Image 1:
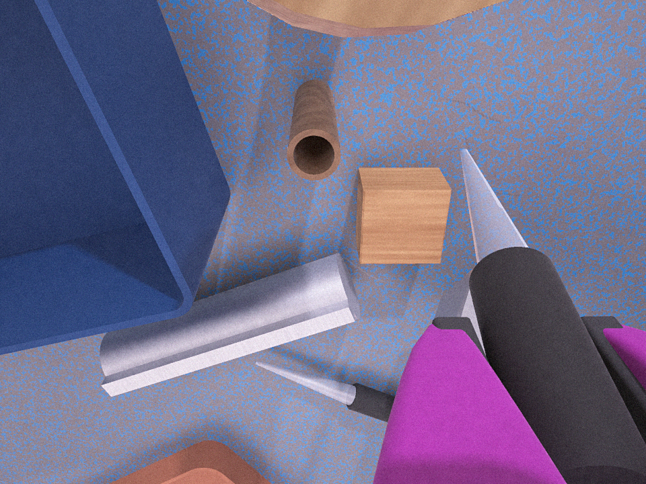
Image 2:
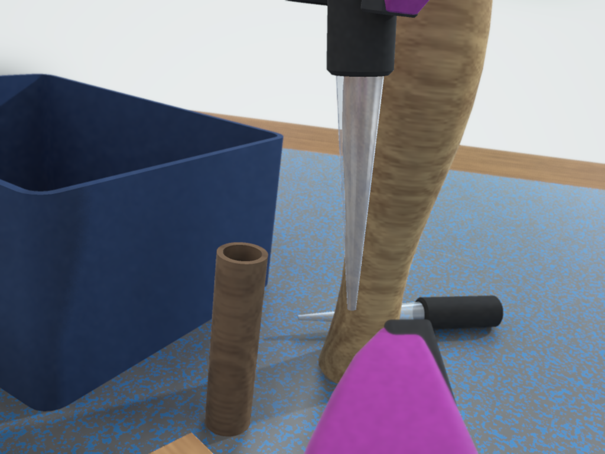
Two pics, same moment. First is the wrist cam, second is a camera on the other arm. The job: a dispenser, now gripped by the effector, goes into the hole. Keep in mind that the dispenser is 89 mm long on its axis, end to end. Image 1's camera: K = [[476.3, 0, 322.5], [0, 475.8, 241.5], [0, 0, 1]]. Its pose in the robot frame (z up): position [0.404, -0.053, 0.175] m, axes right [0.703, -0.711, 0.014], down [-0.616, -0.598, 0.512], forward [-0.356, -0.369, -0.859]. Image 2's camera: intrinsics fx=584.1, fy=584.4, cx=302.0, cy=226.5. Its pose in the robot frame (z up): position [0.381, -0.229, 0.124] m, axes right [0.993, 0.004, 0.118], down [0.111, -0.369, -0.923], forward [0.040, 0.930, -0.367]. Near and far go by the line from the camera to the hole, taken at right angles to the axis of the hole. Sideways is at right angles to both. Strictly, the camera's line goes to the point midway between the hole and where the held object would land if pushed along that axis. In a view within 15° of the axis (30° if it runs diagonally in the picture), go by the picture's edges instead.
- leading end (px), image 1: (464, 152)
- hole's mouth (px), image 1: (313, 155)
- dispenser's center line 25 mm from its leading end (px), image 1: (481, 198)
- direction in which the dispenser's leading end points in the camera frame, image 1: [0.10, -0.55, 0.83]
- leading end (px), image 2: (351, 308)
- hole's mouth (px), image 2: (242, 252)
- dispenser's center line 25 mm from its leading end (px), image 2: (355, 205)
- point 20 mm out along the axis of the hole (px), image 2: (248, 183)
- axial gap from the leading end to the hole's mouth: 1.2 mm
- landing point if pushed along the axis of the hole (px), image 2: (350, 313)
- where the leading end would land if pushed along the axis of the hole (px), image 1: (462, 150)

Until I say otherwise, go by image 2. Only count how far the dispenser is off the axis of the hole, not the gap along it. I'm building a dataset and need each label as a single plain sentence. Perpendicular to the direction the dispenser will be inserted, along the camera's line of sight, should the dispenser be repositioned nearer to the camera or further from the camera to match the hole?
It should be repositioned further from the camera.

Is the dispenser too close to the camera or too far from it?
Too close

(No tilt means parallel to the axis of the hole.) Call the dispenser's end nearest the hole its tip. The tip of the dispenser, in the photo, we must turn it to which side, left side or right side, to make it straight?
left

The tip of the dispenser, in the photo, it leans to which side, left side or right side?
right

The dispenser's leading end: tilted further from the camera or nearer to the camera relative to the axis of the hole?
nearer
